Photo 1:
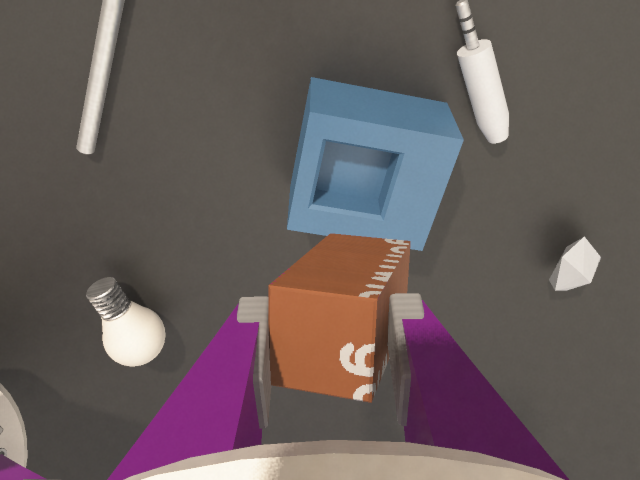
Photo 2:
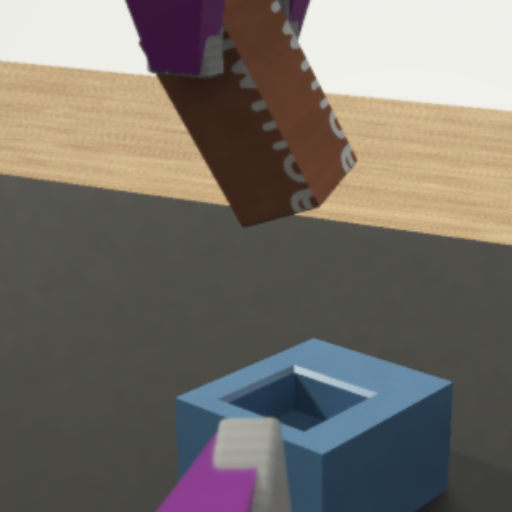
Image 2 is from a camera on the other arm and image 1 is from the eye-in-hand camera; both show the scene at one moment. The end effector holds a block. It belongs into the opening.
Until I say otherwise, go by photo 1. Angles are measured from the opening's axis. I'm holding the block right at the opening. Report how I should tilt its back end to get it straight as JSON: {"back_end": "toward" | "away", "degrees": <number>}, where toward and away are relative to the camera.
{"back_end": "away", "degrees": 24}
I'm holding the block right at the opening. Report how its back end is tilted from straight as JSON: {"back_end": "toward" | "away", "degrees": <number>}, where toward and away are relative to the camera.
{"back_end": "toward", "degrees": 24}
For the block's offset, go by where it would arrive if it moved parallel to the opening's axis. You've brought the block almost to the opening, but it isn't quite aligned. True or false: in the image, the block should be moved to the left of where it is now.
True
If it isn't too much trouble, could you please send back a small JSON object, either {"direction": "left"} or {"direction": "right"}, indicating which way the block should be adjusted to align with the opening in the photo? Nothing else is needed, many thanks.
{"direction": "left"}
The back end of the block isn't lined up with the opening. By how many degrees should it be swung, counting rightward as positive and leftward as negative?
+14°
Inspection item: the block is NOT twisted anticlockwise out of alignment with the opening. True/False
False
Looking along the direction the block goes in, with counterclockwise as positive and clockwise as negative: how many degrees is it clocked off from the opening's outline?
13°
